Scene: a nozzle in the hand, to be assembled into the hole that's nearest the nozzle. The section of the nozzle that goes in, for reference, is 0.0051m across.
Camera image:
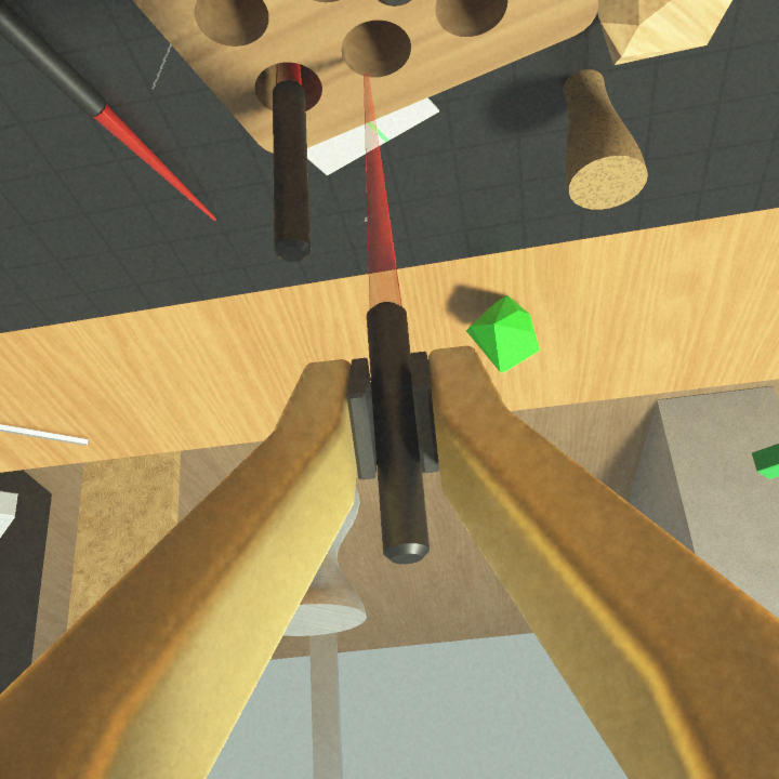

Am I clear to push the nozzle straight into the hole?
Yes. It's lined up and straight, so guide it straight in.
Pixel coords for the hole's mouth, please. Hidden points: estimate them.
(376, 49)
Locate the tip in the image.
(366, 75)
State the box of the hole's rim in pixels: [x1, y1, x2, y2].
[341, 20, 411, 77]
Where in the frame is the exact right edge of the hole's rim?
(411, 46)
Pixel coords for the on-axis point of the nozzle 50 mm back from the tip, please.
(385, 302)
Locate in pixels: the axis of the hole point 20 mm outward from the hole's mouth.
(383, 128)
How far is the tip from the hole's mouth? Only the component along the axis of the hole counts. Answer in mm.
6.0 mm
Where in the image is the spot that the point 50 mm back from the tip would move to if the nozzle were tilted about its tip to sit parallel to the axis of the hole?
(385, 302)
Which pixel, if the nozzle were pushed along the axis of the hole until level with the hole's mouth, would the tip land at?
(364, 52)
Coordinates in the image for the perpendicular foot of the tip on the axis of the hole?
(378, 72)
